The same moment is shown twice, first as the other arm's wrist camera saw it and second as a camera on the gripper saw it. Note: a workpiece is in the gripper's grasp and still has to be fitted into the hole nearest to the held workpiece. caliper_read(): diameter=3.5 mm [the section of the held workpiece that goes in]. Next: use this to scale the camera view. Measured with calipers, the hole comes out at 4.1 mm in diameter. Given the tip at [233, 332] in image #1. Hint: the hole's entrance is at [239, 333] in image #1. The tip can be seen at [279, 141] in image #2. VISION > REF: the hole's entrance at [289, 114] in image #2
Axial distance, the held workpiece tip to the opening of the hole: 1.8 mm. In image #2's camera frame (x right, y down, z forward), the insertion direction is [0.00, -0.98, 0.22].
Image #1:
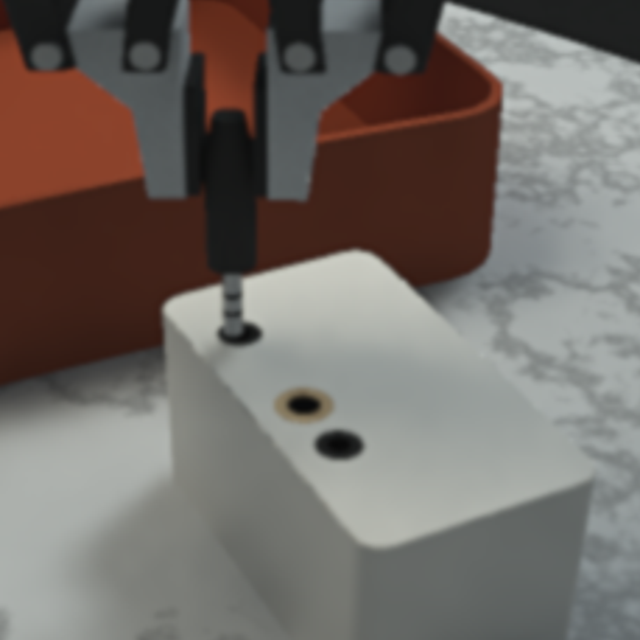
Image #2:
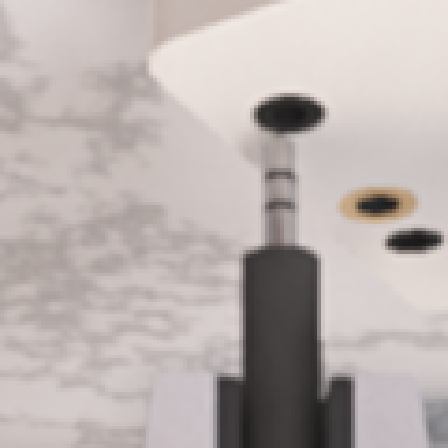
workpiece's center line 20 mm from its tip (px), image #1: [231, 231]
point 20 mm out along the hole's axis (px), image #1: [238, 234]
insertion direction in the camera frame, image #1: [0.02, 0.70, 0.71]
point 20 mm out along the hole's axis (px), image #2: [290, 289]
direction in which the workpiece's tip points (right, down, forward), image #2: [0.00, -0.97, 0.23]
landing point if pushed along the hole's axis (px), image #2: [279, 126]
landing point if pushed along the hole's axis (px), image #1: [233, 341]

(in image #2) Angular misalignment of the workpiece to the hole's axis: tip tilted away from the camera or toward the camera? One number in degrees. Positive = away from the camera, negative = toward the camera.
0

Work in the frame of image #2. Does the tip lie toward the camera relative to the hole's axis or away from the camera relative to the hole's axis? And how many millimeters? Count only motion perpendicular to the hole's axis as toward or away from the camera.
2 mm away

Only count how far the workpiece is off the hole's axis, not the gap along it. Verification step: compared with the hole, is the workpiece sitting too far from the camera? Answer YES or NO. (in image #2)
YES

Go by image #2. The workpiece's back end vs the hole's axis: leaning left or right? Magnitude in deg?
0°

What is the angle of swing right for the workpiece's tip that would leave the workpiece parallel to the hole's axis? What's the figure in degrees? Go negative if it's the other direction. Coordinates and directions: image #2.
0
